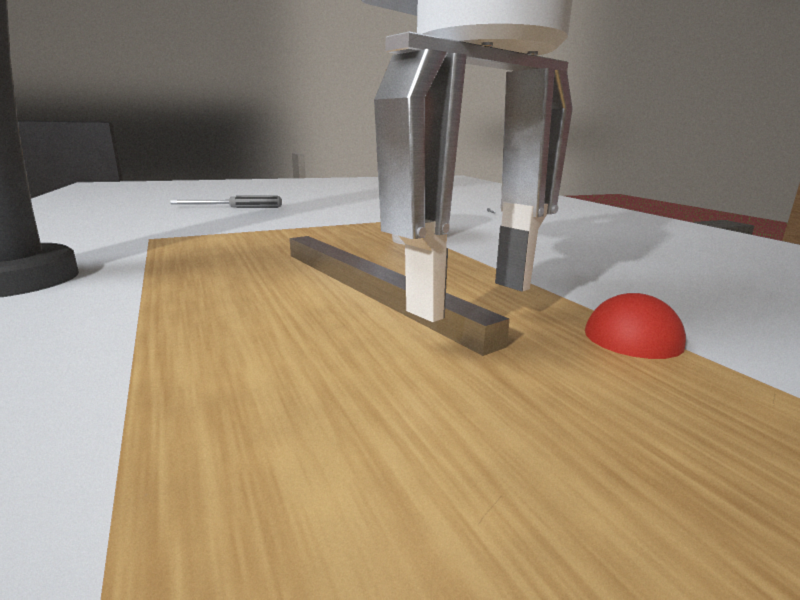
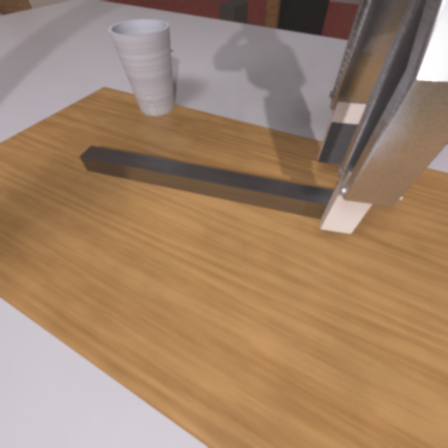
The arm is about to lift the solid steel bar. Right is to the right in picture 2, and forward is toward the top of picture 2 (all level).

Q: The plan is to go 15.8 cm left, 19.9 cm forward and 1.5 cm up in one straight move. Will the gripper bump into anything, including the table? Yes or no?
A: Yes
